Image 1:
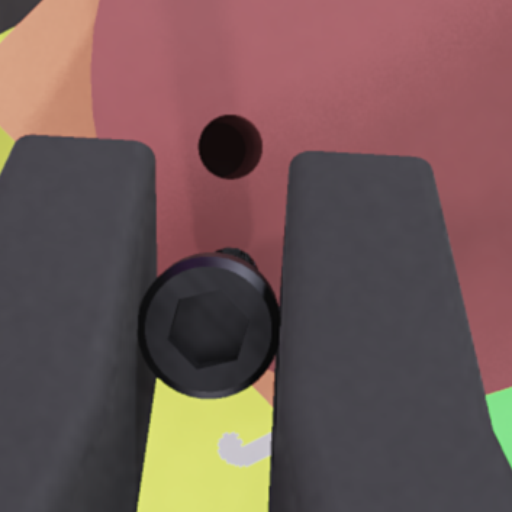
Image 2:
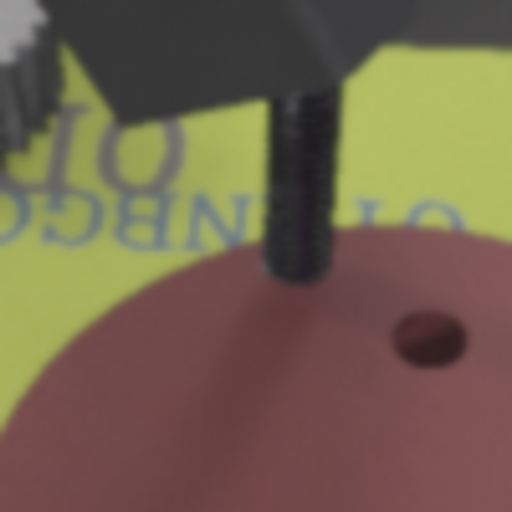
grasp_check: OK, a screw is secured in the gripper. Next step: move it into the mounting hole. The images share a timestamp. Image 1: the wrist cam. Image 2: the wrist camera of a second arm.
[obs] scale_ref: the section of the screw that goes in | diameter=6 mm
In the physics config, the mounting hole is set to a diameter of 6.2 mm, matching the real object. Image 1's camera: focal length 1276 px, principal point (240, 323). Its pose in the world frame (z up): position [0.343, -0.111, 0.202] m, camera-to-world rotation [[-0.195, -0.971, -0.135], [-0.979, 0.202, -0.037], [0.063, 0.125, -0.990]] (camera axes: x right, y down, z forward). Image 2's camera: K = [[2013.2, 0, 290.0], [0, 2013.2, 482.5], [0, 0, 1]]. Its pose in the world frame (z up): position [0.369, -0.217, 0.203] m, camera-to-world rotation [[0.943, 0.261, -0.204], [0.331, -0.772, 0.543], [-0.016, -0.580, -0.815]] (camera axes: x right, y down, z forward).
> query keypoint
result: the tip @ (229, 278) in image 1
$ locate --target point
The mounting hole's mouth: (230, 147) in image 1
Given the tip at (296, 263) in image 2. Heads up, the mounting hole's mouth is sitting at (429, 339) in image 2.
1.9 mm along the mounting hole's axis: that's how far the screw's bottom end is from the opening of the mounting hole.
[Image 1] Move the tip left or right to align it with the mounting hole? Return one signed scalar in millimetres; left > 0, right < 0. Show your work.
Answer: Tip at (229, 278), mounting hole at (230, 147)
Gap along the axis ≈ 1.9 mm
Pushed straight in, it lands at (228, 276)
Its miss has a component of 2.4 px left
Scale that way ≈ 10.39 px/mm
Offset = 2.4 / 10.39 = 0.2 mm
So: -0.2
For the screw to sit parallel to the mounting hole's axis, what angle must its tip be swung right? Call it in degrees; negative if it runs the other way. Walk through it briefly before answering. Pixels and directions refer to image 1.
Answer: Tip at (229, 278)
30 mm back along its center line: (215, 312)
If it were straight, that would be at (251, 315)
The difference has a component of 36.3 px left
At about 13.88 px/mm, that's 36.3 / 13.88 = 2.6 mm
Its tail end leans asin(2.6 / 30) = 5° that way, so its tip points right
So: -5
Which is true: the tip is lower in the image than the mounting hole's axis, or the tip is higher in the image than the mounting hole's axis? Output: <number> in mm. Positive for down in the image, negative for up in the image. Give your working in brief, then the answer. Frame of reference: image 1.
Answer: Tip at (229, 278), mounting hole at (230, 147)
Gap along the axis ≈ 1.9 mm
Pushed straight in, it lands at (228, 276)
Its miss has a component of 129.3 px down in the image
Scale that way ≈ 10.44 px/mm
Offset = 129.3 / 10.44 = 12.4 mm
So: 12.4
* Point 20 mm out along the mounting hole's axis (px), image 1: (244, 144)
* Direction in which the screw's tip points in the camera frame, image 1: [0.02, -0.12, 0.99]
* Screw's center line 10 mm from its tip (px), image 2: (301, 169)
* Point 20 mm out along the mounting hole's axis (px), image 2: (441, 160)
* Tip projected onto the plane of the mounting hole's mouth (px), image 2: (297, 278)
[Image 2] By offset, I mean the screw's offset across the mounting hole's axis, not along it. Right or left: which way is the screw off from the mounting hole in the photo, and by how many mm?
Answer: Left, 10.8 mm
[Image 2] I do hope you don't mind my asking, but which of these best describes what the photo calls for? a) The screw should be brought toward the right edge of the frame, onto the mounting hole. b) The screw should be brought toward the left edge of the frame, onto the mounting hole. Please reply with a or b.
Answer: a
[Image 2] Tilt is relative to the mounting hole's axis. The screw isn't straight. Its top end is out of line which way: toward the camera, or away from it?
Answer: away
